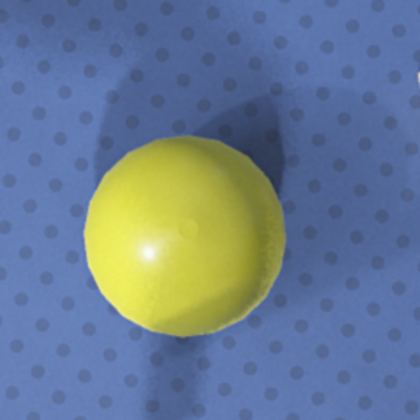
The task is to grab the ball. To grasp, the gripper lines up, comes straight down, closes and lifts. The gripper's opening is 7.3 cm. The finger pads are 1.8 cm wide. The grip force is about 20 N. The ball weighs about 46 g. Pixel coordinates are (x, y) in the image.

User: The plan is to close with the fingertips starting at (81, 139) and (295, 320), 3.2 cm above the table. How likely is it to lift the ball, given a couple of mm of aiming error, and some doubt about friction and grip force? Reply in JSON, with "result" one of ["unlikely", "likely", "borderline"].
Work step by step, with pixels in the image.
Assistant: Way in: clear.
The fingers overlap it by 2.1 cm from their tips.
Width at the pads: 5.0 cm
Once gripped, the pads press on it about 10° from head-on.
Weight: about 46 g
Center of mass: (185, 236), 0.2 cm horizontally from the middle of where it's gripped
The pads can hold that.
Answer: {"result": "likely"}
